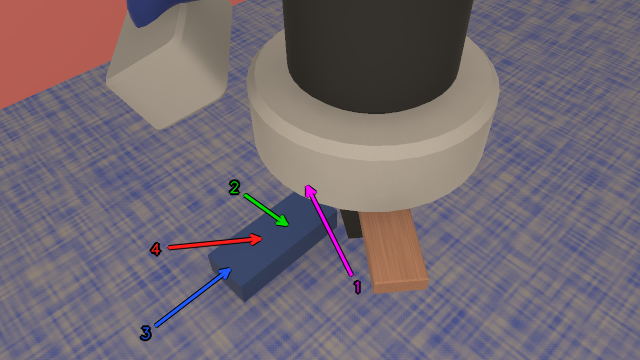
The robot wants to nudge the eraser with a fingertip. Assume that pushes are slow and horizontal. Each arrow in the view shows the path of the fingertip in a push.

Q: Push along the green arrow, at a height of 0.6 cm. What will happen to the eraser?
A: It slides, and turns clockwise by about 25° (seen from above).
